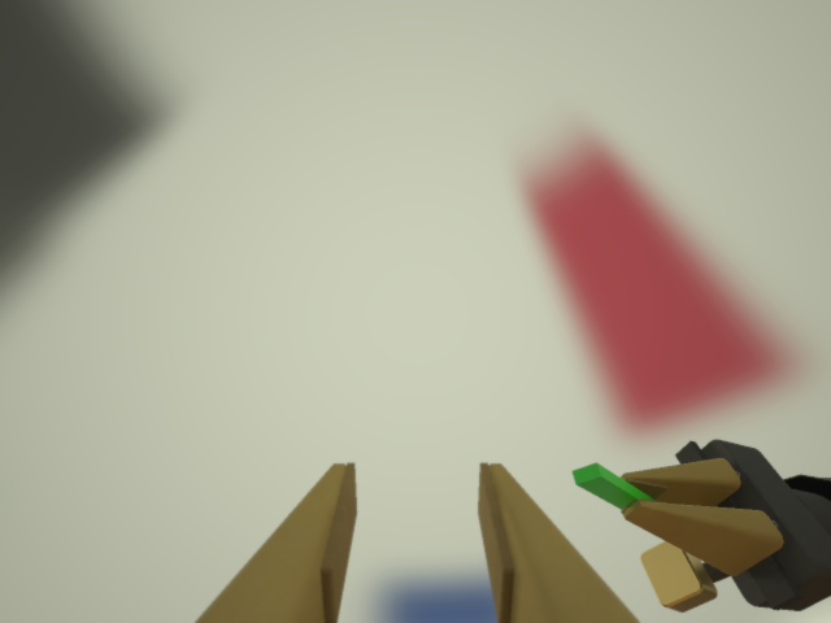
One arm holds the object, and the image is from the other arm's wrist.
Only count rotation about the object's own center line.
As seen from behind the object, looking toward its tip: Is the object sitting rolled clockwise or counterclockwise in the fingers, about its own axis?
Counterclockwise
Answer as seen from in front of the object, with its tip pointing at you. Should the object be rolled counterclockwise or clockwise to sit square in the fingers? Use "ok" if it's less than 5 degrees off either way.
Counterclockwise
